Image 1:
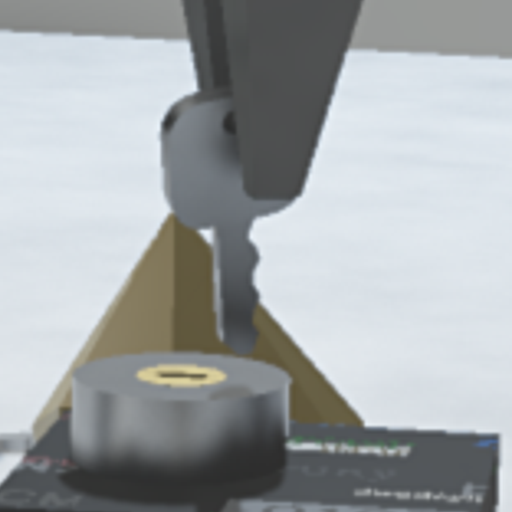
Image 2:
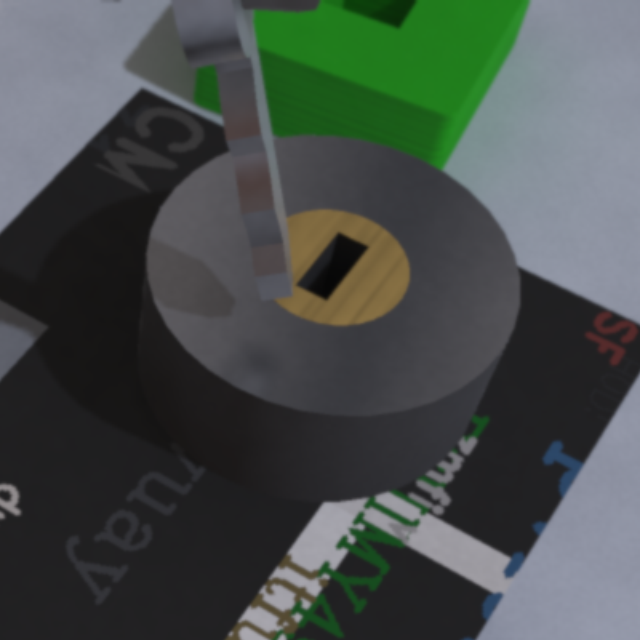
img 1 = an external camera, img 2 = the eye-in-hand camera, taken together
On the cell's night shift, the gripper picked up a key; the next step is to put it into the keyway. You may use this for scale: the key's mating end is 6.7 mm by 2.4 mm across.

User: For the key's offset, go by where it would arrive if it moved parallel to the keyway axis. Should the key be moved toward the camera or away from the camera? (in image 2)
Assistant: away from the camera
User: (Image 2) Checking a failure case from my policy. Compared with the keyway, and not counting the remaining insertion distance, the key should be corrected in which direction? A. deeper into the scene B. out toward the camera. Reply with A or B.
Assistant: A
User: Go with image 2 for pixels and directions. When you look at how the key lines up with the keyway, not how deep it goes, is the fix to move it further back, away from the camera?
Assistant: Yes
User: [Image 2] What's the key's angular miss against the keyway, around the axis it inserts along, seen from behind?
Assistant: 29 degrees counterclockwise
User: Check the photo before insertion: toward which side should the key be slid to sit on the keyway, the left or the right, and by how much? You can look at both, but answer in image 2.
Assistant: The right, 3.8 mm
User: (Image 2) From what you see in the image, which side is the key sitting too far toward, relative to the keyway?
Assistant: The left
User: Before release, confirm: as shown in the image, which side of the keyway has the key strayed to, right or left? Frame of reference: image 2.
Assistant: Left
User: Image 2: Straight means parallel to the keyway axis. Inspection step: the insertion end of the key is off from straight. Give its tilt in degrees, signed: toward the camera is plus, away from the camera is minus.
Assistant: 8°
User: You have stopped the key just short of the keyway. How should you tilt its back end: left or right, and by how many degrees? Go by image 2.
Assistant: Right, 19°
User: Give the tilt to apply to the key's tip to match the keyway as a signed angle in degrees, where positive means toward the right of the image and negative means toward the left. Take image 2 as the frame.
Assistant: -19°
